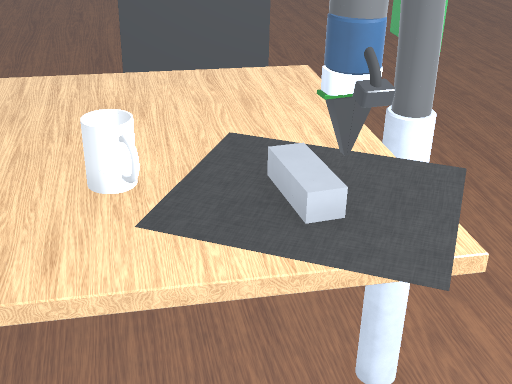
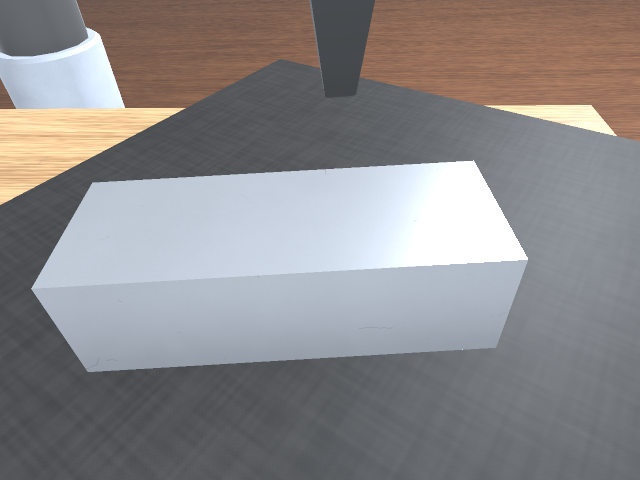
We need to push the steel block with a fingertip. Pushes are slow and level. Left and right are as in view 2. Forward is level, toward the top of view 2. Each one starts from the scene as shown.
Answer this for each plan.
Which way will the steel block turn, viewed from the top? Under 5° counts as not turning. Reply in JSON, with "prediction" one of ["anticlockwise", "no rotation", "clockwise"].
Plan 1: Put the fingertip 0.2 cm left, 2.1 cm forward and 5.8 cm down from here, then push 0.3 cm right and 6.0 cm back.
{"prediction": "clockwise"}
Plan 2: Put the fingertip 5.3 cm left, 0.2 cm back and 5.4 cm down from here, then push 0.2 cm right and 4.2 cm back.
{"prediction": "anticlockwise"}
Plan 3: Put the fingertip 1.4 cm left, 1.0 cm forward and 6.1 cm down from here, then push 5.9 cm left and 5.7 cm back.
{"prediction": "anticlockwise"}
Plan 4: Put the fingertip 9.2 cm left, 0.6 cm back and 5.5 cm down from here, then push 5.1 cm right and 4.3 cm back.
{"prediction": "anticlockwise"}
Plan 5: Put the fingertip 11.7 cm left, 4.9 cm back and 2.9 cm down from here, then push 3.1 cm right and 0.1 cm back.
{"prediction": "no rotation"}
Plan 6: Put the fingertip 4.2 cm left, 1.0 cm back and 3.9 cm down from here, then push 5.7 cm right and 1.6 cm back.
{"prediction": "clockwise"}
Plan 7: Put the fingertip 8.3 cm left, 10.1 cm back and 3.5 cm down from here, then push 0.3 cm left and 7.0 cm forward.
{"prediction": "clockwise"}
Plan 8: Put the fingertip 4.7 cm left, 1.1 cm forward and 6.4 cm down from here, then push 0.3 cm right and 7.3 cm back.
{"prediction": "anticlockwise"}
